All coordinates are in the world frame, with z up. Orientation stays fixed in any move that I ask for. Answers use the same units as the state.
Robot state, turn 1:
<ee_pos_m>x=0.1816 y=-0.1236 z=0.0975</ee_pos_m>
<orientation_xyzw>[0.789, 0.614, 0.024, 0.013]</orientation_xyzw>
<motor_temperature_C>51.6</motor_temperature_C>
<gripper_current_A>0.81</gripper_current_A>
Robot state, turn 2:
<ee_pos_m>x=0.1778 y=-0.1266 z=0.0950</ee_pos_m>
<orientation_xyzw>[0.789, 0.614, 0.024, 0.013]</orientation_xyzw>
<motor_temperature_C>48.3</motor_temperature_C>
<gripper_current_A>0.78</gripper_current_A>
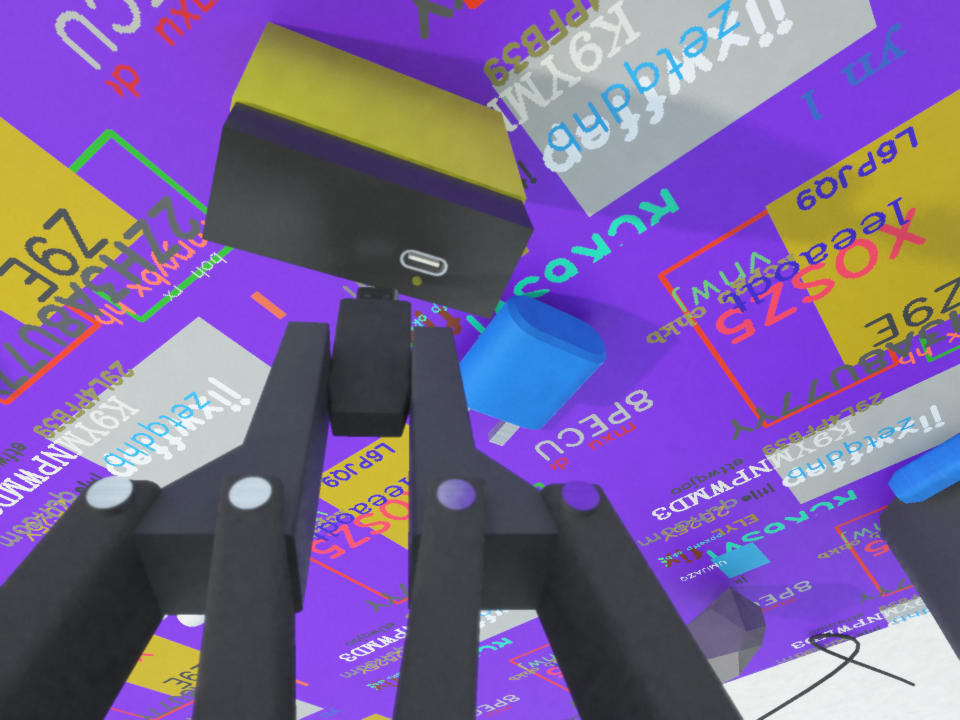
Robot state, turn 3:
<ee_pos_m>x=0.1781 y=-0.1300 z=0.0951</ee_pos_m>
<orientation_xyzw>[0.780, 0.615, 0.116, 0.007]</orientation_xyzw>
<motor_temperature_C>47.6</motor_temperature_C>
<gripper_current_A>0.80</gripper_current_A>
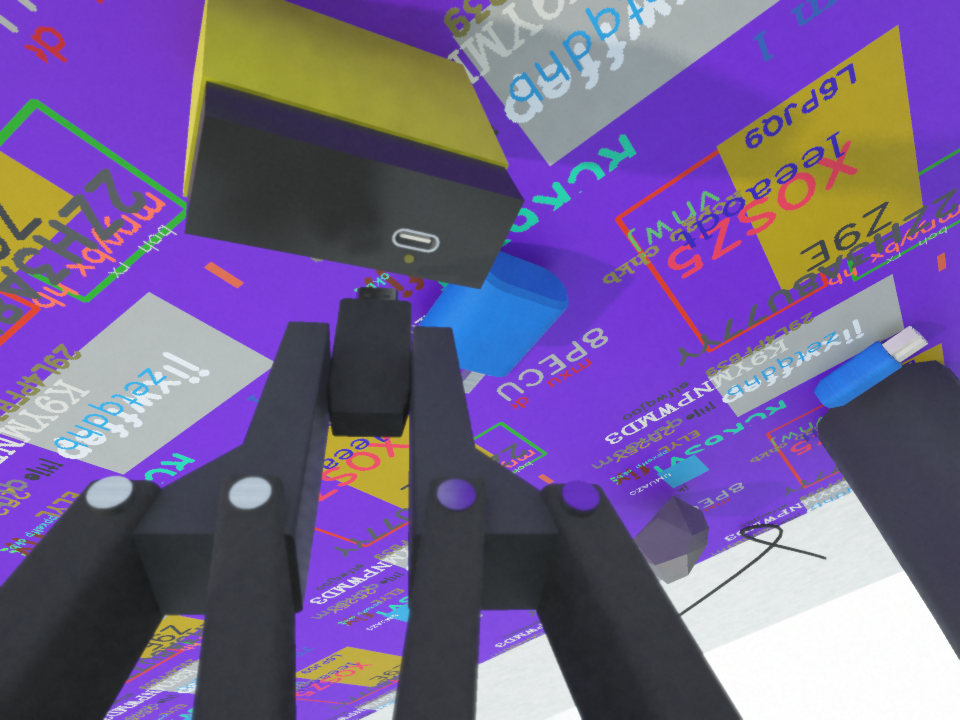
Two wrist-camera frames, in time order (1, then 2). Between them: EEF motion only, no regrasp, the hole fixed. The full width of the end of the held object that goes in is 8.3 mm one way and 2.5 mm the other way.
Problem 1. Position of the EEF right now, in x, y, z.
x=0.1781 y=-0.1300 z=0.0951
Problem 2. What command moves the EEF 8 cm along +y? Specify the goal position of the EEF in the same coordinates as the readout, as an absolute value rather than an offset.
x=0.1781 y=-0.0500 z=0.0951
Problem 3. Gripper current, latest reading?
0.80 A
